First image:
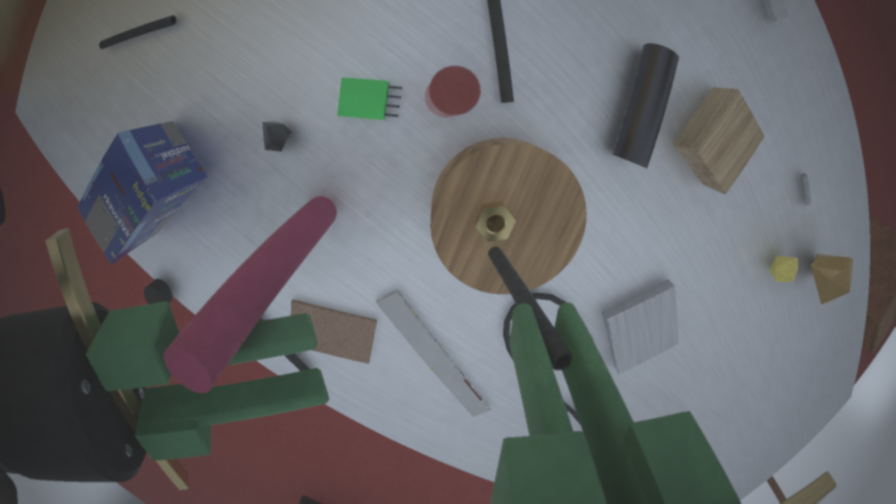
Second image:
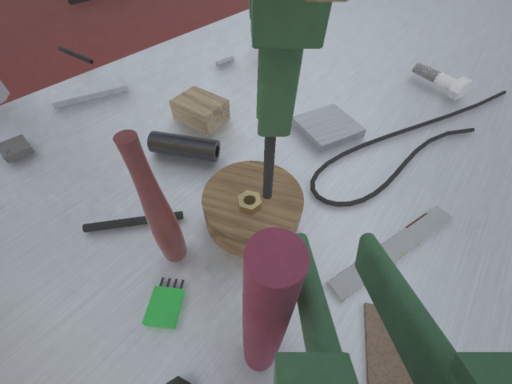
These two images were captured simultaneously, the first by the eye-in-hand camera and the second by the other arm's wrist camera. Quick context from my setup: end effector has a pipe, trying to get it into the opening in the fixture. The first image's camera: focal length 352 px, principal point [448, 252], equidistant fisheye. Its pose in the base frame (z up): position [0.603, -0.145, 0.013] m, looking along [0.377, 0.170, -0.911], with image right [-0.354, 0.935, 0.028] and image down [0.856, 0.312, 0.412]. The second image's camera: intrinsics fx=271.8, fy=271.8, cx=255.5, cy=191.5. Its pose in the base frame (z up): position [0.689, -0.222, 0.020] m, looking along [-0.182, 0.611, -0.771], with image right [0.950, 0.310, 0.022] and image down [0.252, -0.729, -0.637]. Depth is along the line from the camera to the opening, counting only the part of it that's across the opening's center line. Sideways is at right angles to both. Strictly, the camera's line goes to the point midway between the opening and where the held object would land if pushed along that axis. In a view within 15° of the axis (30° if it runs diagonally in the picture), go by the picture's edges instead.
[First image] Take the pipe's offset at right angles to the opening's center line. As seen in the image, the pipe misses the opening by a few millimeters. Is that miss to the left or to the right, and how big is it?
To the left, 5.6 mm

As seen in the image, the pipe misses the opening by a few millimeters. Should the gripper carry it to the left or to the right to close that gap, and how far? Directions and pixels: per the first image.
To the right, 5.6 mm

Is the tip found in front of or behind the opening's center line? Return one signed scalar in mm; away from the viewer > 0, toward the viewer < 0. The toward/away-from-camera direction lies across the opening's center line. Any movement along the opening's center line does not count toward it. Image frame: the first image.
+12.2

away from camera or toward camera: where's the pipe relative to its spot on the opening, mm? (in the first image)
away from camera, 12.2 mm
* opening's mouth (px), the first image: [495, 224]
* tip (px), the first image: [495, 253]
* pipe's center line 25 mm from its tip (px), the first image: [510, 276]
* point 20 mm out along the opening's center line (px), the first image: [502, 239]
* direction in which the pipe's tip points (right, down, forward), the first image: [-0.14, -0.40, 0.91]
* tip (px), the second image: [267, 195]
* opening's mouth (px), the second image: [249, 199]
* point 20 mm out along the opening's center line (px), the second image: [249, 182]
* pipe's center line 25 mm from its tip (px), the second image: [268, 170]
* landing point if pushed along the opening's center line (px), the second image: [266, 199]
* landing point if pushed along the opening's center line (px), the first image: [493, 249]
